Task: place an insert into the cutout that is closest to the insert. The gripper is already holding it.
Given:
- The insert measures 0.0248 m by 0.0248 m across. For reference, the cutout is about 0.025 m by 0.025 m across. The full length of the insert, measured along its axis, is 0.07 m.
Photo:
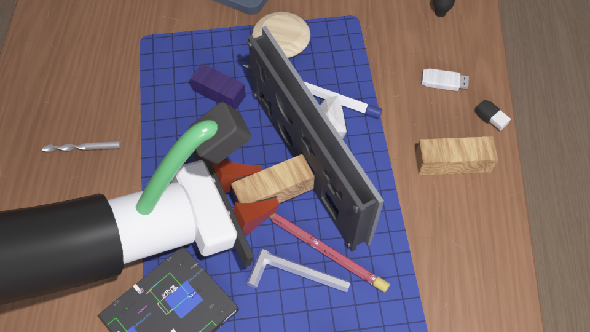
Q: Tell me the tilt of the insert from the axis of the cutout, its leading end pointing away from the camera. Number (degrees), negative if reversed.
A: -1

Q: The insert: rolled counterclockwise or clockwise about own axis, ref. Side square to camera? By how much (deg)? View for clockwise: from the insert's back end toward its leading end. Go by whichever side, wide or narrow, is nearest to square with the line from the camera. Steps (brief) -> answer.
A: Across its leading end, its midline runs from (303, 161) to (314, 181)
Square to the camera, that would run from (303, 159) to (313, 183)
So it's rolled about 25° counterclockwise
Answer: Counterclockwise, 25°

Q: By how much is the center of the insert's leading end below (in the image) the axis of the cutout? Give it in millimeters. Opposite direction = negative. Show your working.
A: Leading end at (308, 171), cutout at (306, 166)
Gap along the axis ≈ 0.9 mm
Pushed straight in, it lands at (309, 170)
Its miss has a component of 4.7 px down in the image
Scale that way ≈ 1.11 px/mm
Offset = 4.7 / 1.11 = 4.2 mm
Answer: 4.2

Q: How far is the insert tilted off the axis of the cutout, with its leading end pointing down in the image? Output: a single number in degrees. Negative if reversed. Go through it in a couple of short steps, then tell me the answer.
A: Leading end at (308, 171)
50 mm back along its center line: (257, 192)
If it were straight, that would be at (259, 195)
The difference has a component of 3.3 px up in the image
At about 1.13 px/mm, that's 3.3 / 1.13 = 2.9 mm
Its back end leans asin(2.9 / 50) = 3° that way, so its leading end points down in the image
Answer: 3

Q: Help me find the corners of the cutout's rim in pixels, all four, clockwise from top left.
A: (300, 149), (313, 171), (313, 183), (299, 162)

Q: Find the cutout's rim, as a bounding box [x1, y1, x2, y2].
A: [299, 149, 313, 183]

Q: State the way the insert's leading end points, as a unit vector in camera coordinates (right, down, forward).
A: [0.91, -0.38, 0.20]

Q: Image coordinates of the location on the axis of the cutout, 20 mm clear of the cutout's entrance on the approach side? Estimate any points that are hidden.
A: (287, 176)

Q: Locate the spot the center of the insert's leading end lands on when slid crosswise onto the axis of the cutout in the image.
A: (305, 167)
